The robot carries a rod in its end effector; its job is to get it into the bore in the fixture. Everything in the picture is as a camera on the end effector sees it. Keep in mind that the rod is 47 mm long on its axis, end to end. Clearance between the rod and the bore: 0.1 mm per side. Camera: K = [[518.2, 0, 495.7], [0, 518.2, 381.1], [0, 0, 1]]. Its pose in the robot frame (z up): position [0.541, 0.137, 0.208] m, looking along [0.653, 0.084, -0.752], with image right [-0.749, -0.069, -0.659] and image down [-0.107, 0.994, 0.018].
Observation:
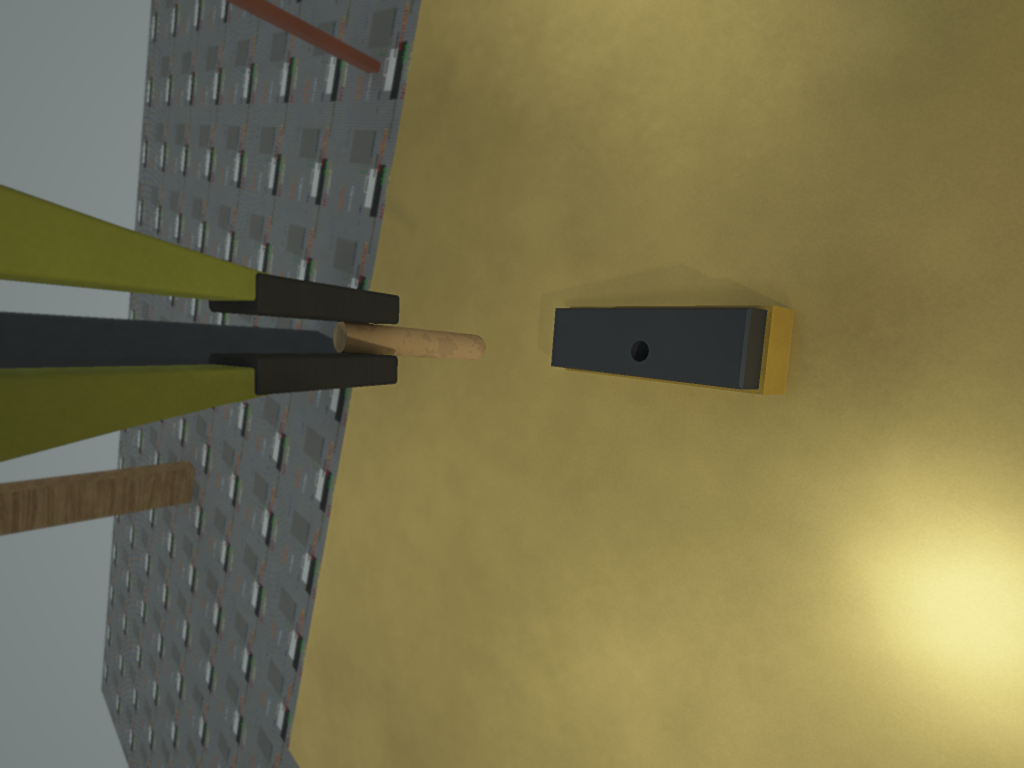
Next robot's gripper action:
Swing the rod's tail end 3° away from the camera, pivoting on its tip. Shift the rod 2.0 mm up in the image and 6.5 mm toward the camera. Then slide it straight in.
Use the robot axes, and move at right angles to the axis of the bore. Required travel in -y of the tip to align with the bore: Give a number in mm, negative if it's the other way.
+2.2
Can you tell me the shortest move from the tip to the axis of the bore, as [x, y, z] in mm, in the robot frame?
[-6.3, -2.2, 1.2]
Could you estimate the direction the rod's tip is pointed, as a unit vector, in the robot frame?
[-0.14, 0.02, -0.99]
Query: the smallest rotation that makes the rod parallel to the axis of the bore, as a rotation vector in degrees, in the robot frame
[-1, 3, 0]
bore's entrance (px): [639, 351]
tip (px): [482, 348]
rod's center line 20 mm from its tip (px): [428, 343]
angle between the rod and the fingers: 23°
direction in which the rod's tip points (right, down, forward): [0.75, 0.02, 0.66]
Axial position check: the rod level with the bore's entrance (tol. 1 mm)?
no
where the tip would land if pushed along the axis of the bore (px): [625, 355]
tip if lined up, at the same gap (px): [495, 342]
